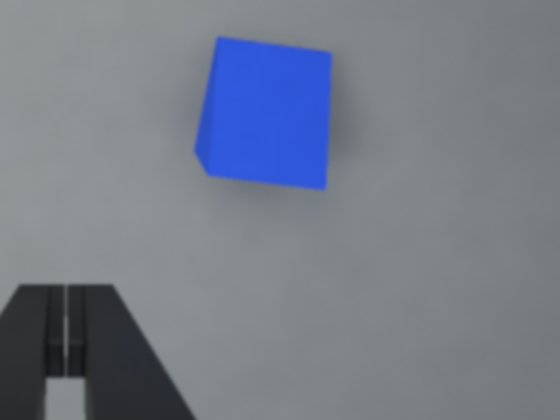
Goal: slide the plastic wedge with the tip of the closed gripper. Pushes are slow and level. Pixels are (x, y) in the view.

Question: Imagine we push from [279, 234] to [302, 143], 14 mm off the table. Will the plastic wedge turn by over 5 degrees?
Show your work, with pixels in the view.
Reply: In the view, it goes mostly up.
The center of mass is at [263, 124]. Projected to the push's height, it's at [267, 129].
The push's line passes right of the center of mass.
Pushing up, right of the center of mass, turns it counterclockwise.
Answer: Yes.
